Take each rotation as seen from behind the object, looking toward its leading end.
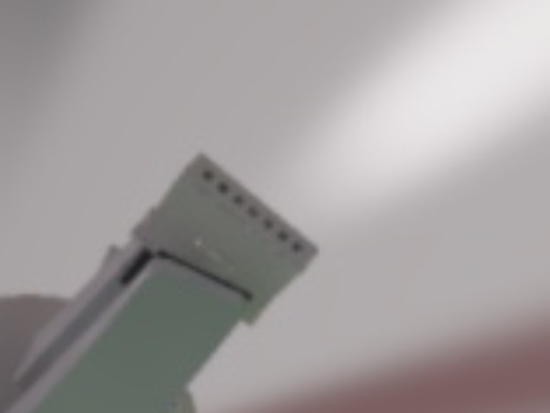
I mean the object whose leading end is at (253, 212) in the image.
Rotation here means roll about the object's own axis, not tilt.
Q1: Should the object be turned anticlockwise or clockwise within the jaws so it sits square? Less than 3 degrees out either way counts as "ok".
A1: Clockwise
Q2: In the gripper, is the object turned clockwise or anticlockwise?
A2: Anticlockwise
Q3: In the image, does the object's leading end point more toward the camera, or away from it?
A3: Toward
